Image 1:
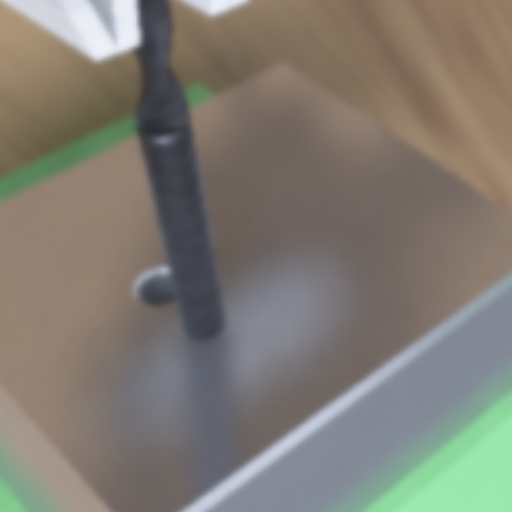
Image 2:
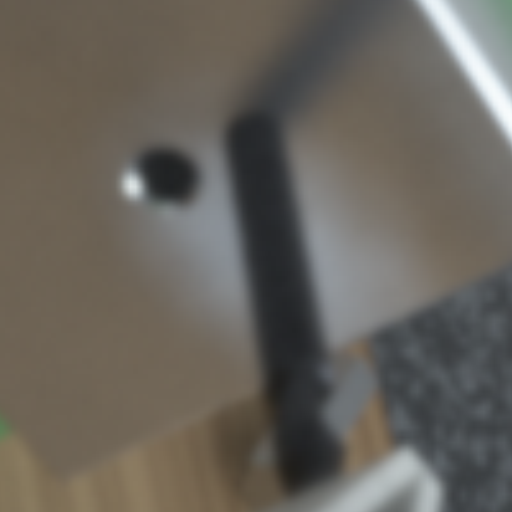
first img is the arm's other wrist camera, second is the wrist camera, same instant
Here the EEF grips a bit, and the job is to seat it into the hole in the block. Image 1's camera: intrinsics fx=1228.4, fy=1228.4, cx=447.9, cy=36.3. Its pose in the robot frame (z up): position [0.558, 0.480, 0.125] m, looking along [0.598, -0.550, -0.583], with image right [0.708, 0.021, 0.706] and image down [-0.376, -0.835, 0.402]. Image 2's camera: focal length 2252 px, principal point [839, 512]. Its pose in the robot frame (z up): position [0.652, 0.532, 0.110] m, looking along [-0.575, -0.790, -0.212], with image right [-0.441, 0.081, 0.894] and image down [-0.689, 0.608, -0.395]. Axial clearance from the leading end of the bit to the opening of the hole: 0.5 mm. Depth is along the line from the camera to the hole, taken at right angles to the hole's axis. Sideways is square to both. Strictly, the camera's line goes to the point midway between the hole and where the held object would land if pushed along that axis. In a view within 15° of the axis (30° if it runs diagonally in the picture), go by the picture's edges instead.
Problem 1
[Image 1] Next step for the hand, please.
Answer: Swing the bit's rear end 2.6° right and 11.9° away from the camera, pivoting on its leading end. Shift the bit 3.5 mm left and 6.3 mm away from the camera. Then guide it straight in.
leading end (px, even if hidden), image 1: [204, 323]
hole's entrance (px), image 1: [160, 286]
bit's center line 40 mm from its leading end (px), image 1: [141, 15]
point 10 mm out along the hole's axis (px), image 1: [148, 207]
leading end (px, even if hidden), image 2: [253, 136]
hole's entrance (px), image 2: [165, 178]
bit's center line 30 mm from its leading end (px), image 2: [302, 403]
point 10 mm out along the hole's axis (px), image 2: [141, 255]
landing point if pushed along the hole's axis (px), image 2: [254, 132]
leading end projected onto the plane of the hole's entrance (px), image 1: [204, 326]
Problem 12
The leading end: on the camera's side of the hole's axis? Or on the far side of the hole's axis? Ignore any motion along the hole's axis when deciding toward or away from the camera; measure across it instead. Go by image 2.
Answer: camera's side
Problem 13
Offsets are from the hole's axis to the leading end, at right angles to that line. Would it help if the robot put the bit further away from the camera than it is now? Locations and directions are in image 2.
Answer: Yes
